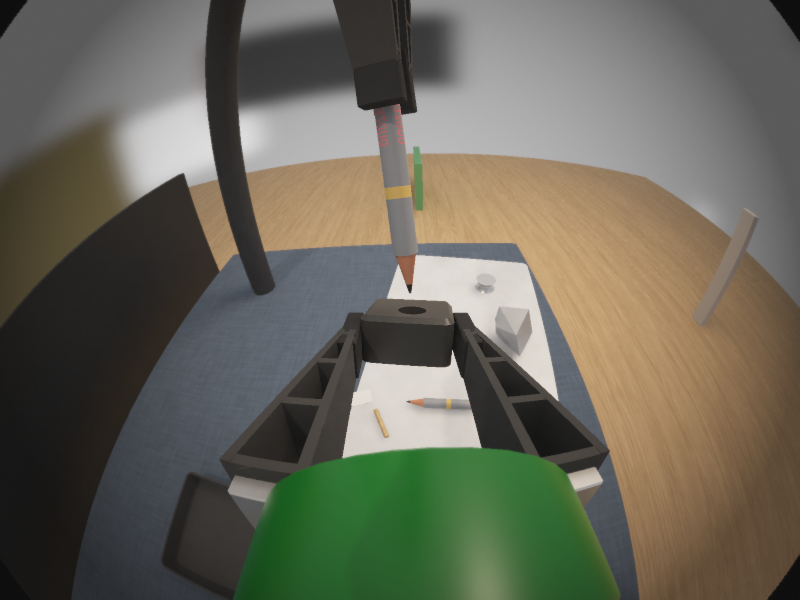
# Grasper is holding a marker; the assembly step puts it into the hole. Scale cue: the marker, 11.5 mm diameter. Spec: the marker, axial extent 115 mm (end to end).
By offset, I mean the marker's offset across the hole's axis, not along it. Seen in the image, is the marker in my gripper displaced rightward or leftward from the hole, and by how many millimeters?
Leftward, 1.2 mm
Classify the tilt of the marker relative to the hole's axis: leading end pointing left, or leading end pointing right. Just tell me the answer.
Right
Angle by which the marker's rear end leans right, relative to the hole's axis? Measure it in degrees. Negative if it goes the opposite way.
-7
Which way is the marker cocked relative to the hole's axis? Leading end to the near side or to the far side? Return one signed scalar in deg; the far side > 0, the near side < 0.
8
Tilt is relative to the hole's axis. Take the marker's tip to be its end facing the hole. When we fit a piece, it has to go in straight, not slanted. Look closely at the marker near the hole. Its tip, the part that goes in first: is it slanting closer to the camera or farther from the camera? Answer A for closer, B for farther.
B
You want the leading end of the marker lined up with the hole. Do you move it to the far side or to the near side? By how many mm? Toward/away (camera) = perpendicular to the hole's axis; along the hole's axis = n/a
Far side, 1.4 mm
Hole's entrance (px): [412, 310]
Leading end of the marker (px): [410, 292]
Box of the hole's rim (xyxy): [398, 306, 426, 314]
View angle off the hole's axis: 74 deg
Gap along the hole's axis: 9.0 mm
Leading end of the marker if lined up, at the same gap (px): [412, 292]
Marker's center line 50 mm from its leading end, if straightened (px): [412, 187]
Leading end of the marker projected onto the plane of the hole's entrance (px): [409, 310]
